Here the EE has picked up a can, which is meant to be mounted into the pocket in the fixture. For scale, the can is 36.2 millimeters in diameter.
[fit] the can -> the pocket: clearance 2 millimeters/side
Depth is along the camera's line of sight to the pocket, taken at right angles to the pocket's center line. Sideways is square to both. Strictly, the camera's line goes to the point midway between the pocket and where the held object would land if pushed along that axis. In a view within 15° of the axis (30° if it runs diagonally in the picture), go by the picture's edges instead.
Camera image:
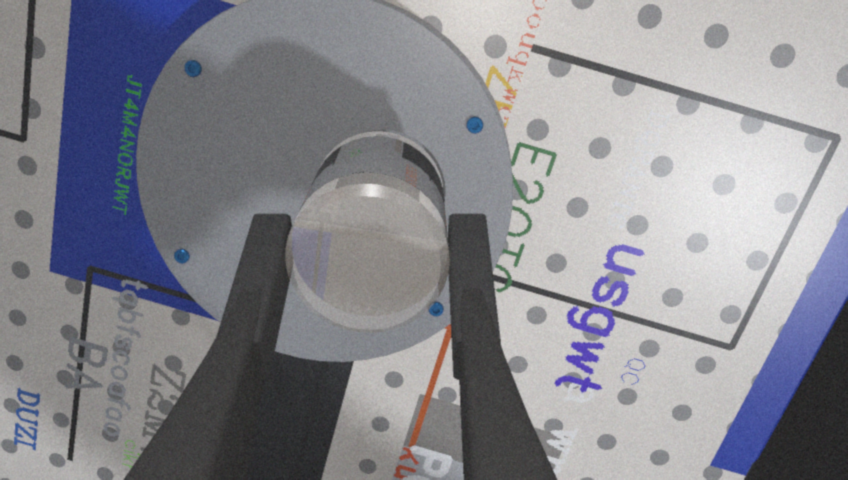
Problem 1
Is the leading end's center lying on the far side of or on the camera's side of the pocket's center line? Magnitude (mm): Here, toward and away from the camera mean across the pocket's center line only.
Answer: 8.1 mm to the camera's side
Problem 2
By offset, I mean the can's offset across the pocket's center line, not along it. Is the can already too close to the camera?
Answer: Yes
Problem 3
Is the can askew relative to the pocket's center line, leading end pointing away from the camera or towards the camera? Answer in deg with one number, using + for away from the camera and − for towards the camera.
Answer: -1
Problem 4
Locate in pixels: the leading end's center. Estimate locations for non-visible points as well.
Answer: (379,192)
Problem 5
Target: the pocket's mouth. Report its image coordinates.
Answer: (384,190)
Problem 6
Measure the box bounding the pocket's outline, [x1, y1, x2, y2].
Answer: [324, 129, 445, 247]
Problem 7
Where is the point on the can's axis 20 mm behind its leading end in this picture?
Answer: (375,217)
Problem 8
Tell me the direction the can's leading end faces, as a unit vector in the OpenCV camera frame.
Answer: [0.00, -0.40, 0.92]
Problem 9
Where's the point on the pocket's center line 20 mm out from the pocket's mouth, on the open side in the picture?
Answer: (374,208)
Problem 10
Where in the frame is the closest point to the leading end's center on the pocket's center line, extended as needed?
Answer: (369,217)
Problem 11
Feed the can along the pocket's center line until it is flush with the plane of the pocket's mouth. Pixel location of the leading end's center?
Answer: (393,168)
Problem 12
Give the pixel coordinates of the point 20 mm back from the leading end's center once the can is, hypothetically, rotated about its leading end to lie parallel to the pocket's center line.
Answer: (367,212)
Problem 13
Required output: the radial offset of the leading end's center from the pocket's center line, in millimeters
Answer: 8.1
